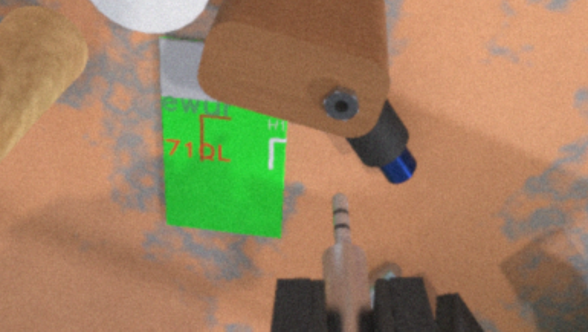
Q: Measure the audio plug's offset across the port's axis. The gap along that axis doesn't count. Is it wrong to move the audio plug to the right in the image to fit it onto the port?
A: Yes
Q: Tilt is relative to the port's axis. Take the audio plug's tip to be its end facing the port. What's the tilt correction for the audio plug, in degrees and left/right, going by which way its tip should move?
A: 6° right
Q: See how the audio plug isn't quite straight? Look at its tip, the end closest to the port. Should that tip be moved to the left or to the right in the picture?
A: Right
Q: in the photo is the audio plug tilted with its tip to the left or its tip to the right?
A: left
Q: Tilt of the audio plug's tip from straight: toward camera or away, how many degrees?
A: Toward, 6°
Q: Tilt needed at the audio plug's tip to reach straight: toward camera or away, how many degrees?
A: Away, 6°
